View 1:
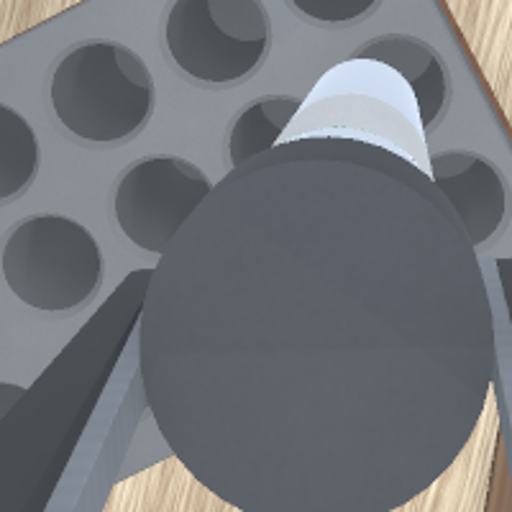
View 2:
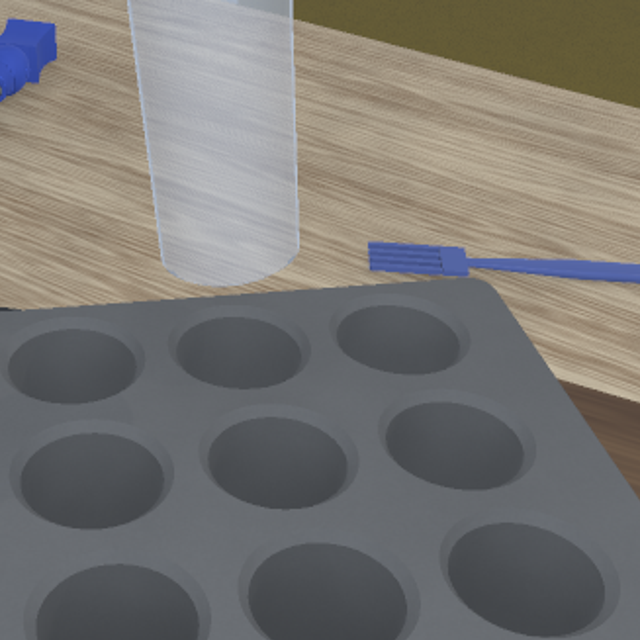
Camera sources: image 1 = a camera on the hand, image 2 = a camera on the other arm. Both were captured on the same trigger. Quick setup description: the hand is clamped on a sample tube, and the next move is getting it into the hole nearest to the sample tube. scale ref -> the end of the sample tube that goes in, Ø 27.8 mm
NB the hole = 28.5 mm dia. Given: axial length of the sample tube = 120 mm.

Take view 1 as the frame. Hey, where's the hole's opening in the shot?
(395, 89)
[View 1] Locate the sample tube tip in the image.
(362, 114)
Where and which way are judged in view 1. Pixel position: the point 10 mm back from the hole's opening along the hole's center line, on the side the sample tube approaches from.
(395, 100)
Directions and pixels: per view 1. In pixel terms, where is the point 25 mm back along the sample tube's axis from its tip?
(358, 135)
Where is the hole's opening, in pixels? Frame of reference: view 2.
(239, 345)
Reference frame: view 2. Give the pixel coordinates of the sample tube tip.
(230, 254)
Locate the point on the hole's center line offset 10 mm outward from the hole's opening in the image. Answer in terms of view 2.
(242, 306)
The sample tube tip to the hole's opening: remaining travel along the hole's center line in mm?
26.9 mm
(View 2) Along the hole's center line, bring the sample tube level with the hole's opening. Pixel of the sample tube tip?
(222, 364)
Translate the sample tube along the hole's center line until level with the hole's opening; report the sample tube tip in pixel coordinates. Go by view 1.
(365, 84)
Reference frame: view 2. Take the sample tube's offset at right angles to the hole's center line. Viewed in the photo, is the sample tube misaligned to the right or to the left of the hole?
Left
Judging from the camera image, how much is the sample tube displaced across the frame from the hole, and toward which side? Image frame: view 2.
3.5 mm toward the left
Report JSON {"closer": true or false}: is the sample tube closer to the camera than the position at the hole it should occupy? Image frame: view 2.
{"closer": true}
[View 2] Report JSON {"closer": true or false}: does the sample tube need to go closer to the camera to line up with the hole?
{"closer": false}
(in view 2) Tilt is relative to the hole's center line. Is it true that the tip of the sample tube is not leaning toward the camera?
No
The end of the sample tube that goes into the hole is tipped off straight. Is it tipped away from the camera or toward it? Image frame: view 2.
toward
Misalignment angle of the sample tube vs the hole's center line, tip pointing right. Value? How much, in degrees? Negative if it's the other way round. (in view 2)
8.1
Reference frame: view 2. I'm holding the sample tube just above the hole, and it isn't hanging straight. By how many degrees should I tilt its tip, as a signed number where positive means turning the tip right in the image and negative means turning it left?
-8.1°
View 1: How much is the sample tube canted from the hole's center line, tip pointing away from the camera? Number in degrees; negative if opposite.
8.3
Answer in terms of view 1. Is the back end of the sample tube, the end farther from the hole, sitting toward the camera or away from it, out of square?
Toward the camera
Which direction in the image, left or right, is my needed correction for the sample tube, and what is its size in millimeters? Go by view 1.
Right, 8.5 mm
